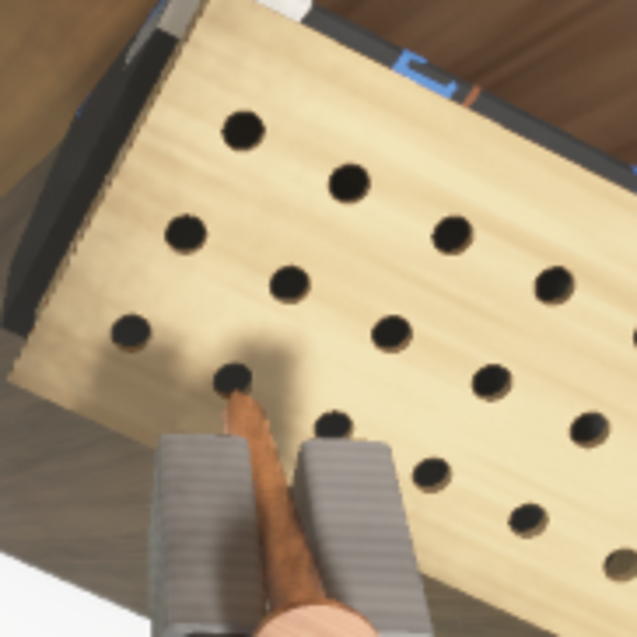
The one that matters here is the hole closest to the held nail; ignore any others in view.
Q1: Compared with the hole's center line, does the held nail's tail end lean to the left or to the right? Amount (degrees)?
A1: 0 degrees
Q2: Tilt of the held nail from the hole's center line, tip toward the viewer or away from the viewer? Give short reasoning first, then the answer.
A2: If it were straight, the held nail would be seen about 27° from end-on
It's seen about 24° from end-on
Its tail end leans 27 - 24 = 3° toward the viewer, so its tip points away from the viewer
Answer: away
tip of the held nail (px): [236, 392]
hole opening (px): [233, 381]
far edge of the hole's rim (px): [238, 399]
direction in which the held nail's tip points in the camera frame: [0.03, -0.19, 0.98]
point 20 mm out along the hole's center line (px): [255, 456]
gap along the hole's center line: 3.1 mm
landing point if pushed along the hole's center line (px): [233, 381]
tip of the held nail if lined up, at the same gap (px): [236, 391]
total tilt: 3 degrees
